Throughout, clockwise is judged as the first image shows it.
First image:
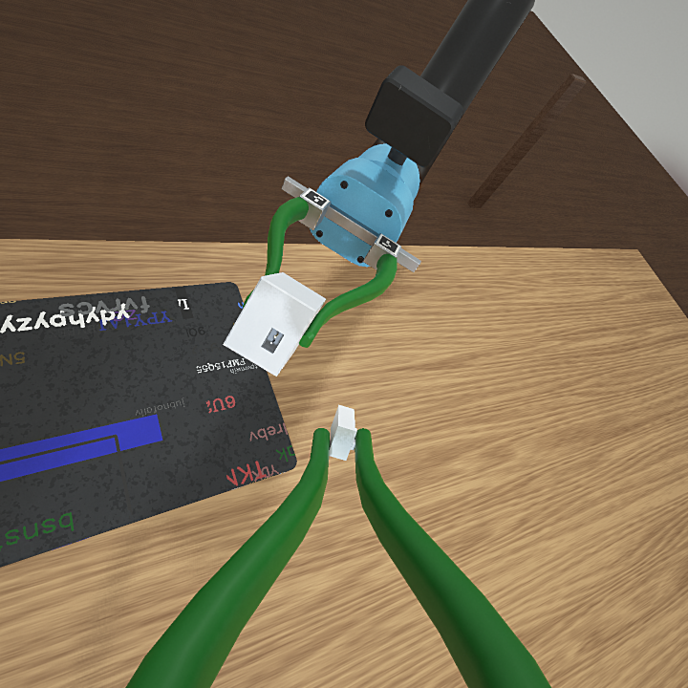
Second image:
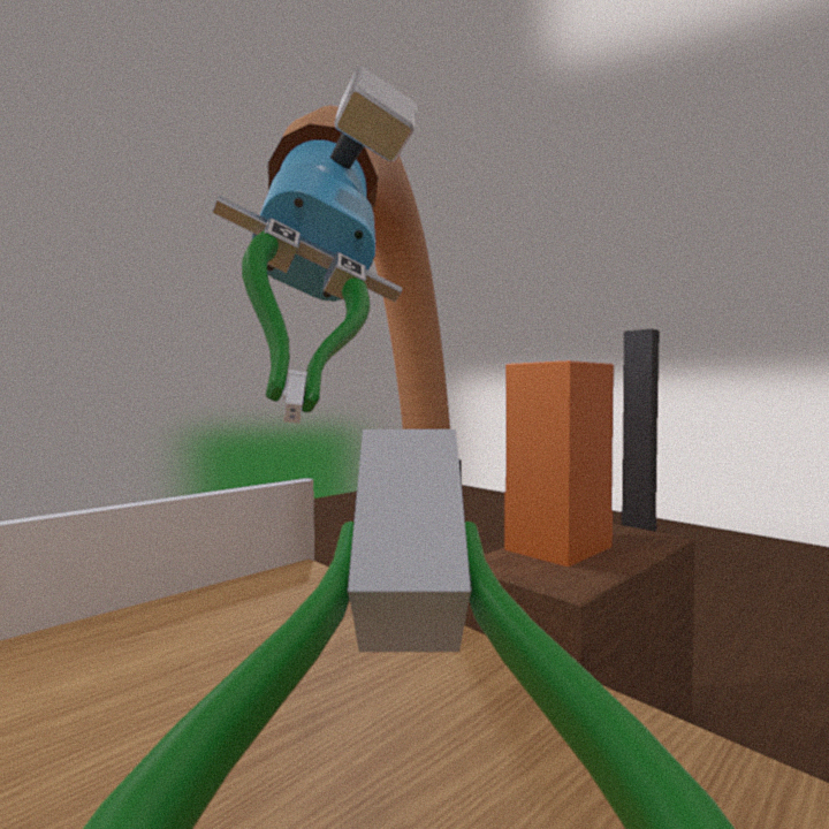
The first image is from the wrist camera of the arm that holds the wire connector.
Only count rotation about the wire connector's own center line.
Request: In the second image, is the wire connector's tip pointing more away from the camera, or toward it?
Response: toward
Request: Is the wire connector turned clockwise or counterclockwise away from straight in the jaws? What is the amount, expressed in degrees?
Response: clockwise, 17.7°
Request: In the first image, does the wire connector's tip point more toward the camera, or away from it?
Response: away
